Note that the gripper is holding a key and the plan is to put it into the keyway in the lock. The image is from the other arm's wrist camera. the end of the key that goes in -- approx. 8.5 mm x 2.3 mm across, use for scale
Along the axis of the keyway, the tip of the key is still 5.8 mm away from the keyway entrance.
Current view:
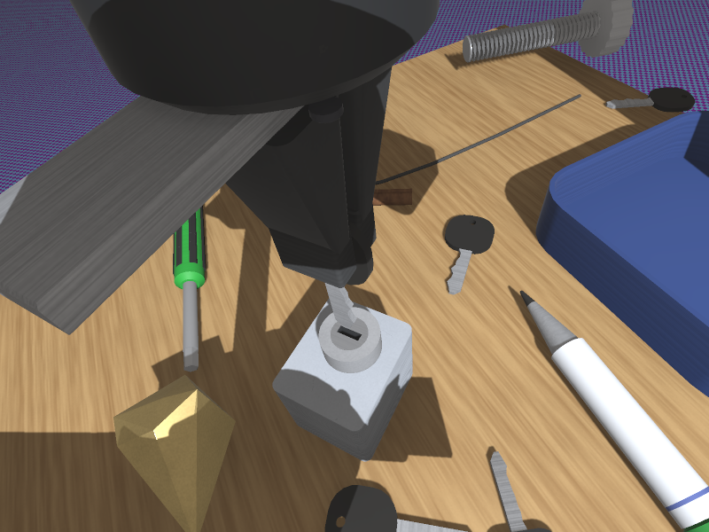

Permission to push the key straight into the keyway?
Yes. It's lined up and straight, so push it straight in.

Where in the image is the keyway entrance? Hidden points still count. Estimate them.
(349, 333)

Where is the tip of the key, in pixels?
(348, 325)

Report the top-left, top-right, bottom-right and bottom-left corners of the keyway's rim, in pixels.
(340, 325), (361, 334), (358, 341), (336, 331)

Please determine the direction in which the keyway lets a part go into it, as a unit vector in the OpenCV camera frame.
[0.11, 0.62, 0.78]

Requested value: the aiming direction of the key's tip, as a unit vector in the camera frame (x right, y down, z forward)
[0.11, 0.62, 0.78]

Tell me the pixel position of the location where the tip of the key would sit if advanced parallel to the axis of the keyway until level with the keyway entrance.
(350, 333)
